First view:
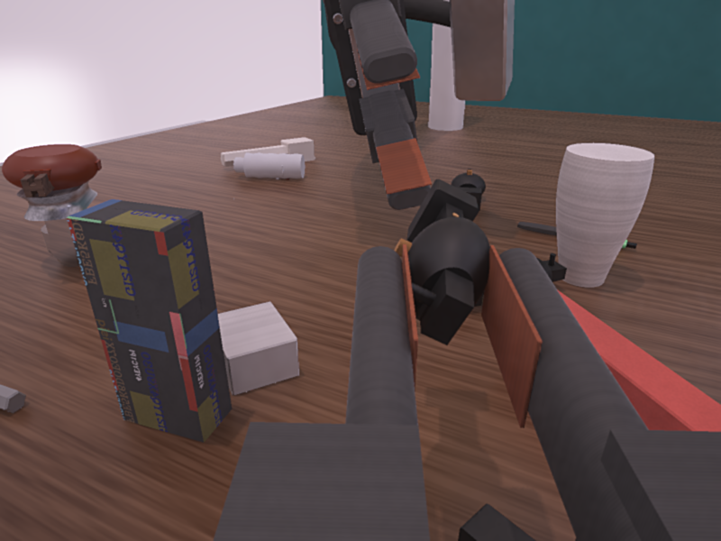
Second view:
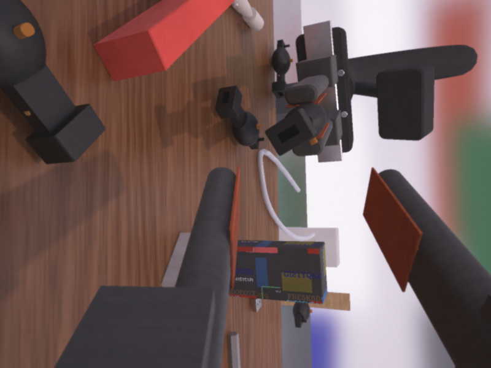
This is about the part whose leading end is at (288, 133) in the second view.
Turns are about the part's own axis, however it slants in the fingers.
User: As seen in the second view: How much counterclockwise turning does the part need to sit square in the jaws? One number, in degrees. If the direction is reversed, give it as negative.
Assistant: -25
